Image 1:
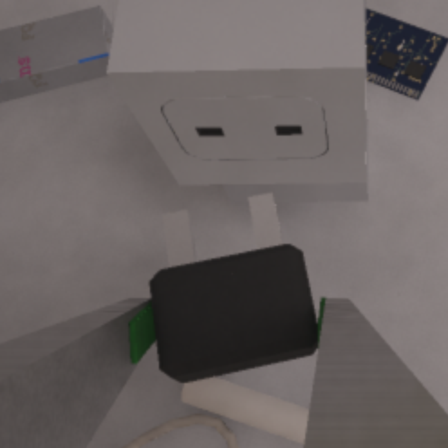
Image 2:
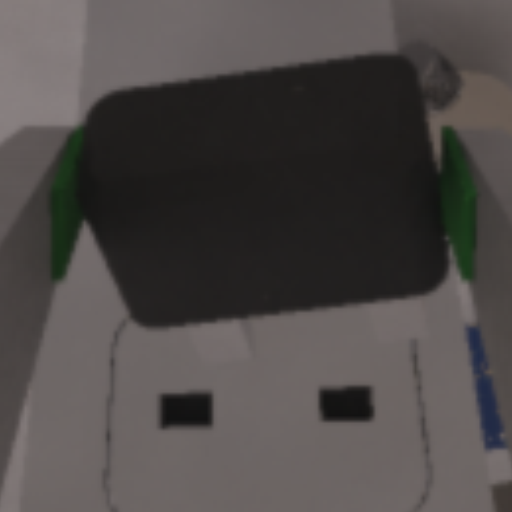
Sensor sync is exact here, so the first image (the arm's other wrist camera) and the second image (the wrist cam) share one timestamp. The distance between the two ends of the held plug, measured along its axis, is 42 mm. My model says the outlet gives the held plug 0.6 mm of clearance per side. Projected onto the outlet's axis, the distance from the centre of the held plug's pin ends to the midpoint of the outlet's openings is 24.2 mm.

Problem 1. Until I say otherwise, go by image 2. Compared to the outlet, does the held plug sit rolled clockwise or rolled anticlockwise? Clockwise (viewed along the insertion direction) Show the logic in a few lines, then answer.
Across its leading end, its midline runs from (205, 352) to (429, 325)
Matched to the outlet, that would run from (204, 356) to (428, 321)
So it's rolled about 2° clockwise
Answer: Clockwise

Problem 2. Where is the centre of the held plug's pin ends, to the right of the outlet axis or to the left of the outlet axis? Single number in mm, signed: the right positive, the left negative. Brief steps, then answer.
Leading end at (316, 339), outlet at (266, 407)
Gap along the axis ≈ 24.2 mm
Pushed straight in, it lands at (309, 437)
Its miss has a component of 44.5 px to the right
Scale that way ≈ 7.34 px/mm
Offset = 44.5 / 7.34 = 6.1 mm
Answer: 6.1

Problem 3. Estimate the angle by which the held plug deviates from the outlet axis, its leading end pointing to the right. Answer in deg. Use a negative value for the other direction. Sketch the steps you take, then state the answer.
Leading end at (316, 339)
30 mm back along its center line: (266, 186)
If it were straight, that would be at (325, 189)
The difference has a component of 59.4 px to the left
At about 9.04 px/mm, that's 59.4 / 9.04 = 6.6 mm
Its rear end leans asin(6.6 / 30) = 13° that way, so its leading end points to the right
Answer: 13

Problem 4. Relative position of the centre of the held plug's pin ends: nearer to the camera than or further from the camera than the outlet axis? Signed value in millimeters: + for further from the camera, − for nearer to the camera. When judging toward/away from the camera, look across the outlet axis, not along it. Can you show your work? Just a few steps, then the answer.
Image 2: leading end at (316, 339), outlet at (266, 407)
Image 1: leading end at (218, 204), outlet at (249, 131)
Let g be the gap along the axis, d the offset away from image 2's camera, and s the offset to the right in image 2
s ≈ 6.1 mm
In image 2 it looks 8.0 mm out along the axis: 0.49 g + 0.87 d - 0.03 s = 8.0
In image 1 it looks 19.4 mm out along the axis: 0.87 g + 0.49 d + 0.06 s = 19.4
Solving: g = 24.3 mm, d = -4.3 mm
Answer: -4.3
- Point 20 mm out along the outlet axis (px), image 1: (244, 196)
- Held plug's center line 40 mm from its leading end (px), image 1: (244, 357)
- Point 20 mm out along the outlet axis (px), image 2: (268, 325)
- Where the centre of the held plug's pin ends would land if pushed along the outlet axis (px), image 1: (225, 122)

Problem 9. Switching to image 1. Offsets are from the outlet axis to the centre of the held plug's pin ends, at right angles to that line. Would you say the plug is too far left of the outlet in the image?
Yes

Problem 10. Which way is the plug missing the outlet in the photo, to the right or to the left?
It's missing it to the left.
